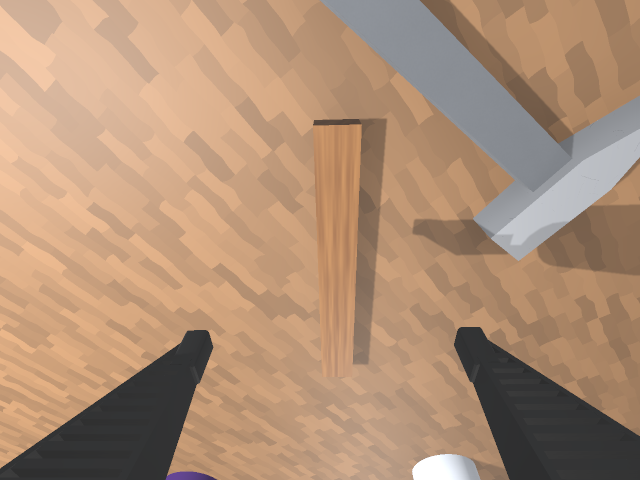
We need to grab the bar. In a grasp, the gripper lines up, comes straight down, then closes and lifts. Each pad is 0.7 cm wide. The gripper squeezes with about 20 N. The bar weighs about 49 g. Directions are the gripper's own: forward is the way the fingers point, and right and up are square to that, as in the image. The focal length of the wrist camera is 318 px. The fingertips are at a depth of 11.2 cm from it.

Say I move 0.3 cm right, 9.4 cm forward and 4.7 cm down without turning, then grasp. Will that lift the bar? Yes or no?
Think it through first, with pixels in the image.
Open fingertips: (273, 281) and (398, 279)
Their height above the table: 1.3 cm
Way in: clear.
The fingers overlap it by 0.4 cm from their tips.
Width at the pads: 2.4 cm
Once gripped, the pads press on it head-on.
Weight: about 49 g
Center of mass: (336, 273), 0.2 cm horizontally from the middle of where it's gripped
The pads can hold that.
Answer: Yes
